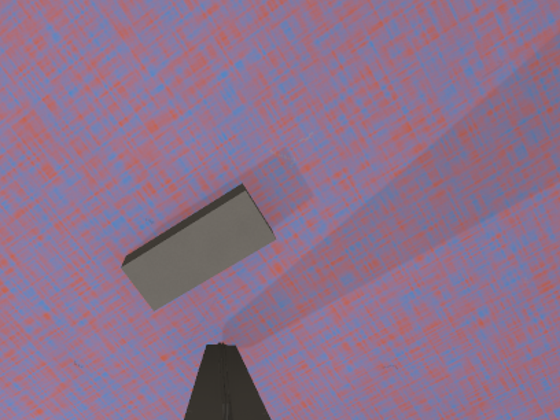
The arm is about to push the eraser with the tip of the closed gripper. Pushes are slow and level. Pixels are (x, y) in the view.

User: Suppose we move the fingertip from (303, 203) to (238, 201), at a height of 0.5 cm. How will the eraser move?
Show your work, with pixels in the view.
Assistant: In the view, it goes mostly left.
The center of mass is at (197, 248).
The push's line passes above the center of mass.
Pushing left, above the center of mass, turns it counterclockwise.
Answer: It slides, and turns counterclockwise by about 15° (seen from above).
